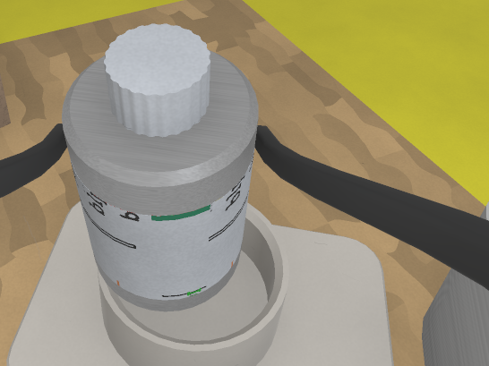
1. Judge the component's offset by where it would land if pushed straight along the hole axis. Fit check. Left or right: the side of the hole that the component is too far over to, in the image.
Left
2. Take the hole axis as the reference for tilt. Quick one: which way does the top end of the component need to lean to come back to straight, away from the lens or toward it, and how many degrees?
Away from the lens, 7°
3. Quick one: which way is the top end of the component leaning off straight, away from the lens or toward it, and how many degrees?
Toward the lens, 7°
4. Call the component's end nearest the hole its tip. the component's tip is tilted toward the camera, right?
no
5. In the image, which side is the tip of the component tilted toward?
Right
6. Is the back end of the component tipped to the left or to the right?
left
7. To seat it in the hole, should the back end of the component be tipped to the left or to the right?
right
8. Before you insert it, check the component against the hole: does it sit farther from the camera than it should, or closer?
Farther
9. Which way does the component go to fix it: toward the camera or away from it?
Toward the camera, 2 mm.
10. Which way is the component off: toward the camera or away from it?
Away from the camera, 2 mm.
